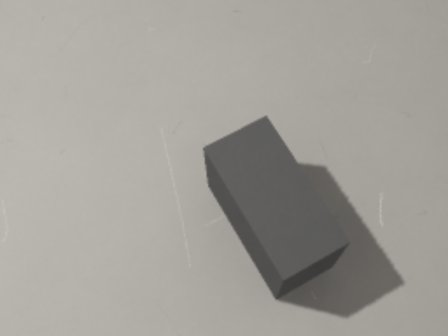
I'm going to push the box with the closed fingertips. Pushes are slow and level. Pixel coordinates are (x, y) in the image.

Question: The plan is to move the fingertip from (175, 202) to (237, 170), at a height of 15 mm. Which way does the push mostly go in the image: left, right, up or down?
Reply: right

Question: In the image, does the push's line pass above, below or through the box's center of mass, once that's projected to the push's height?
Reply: Above it

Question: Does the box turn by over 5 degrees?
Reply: Yes
